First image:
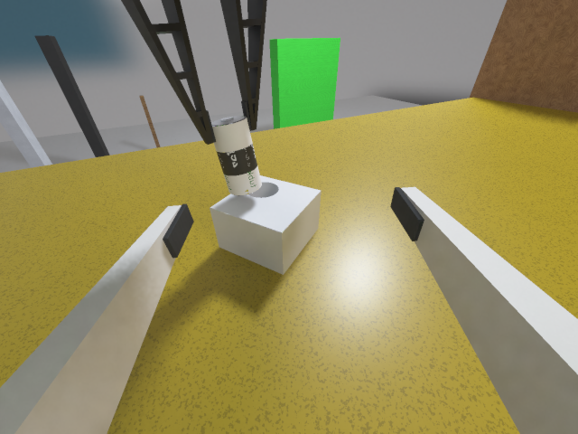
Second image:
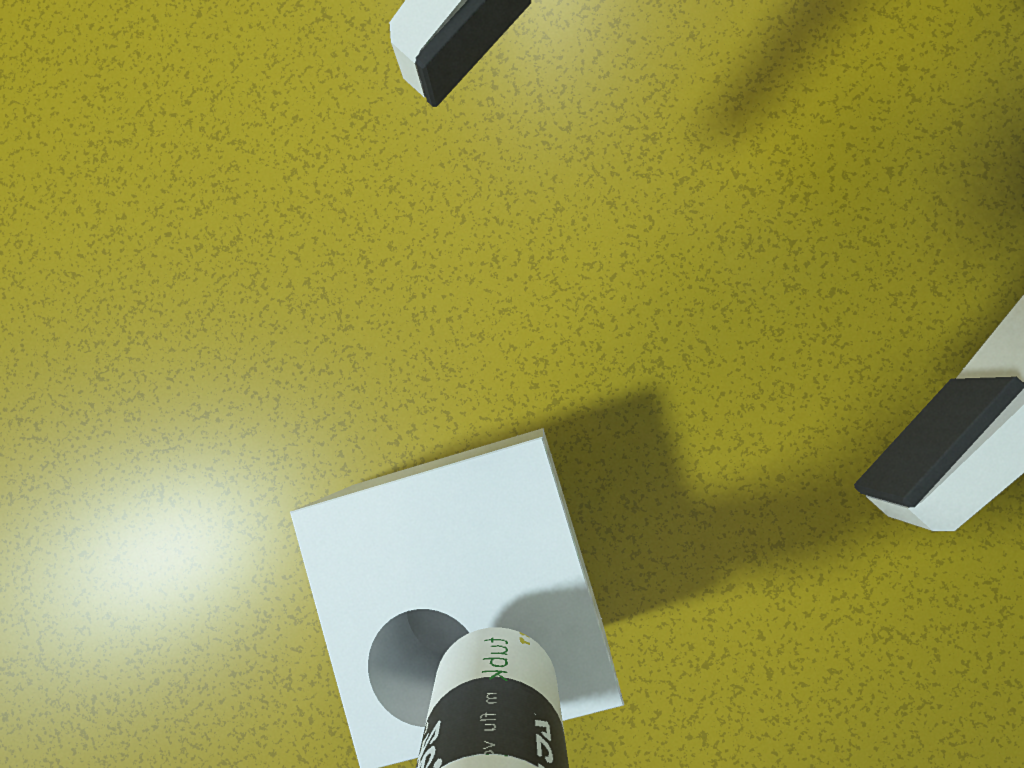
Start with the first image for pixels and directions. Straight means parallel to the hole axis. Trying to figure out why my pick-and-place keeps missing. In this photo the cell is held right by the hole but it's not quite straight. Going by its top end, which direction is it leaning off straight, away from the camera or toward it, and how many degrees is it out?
Away from the camera, 3.3°
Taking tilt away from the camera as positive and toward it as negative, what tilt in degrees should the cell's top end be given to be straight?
-3.3°
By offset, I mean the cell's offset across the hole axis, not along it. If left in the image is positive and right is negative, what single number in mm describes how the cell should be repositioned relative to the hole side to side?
-13.5 mm
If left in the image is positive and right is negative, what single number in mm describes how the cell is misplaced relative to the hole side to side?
+13.5 mm
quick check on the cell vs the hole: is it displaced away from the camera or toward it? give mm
toward the camera, 12.1 mm
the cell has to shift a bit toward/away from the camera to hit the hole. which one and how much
away, 12.1 mm
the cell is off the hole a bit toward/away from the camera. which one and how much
toward, 12.1 mm
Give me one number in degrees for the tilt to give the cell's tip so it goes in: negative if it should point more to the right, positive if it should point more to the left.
+7.2°
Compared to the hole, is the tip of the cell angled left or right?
Right.
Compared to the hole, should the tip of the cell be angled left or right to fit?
Left.
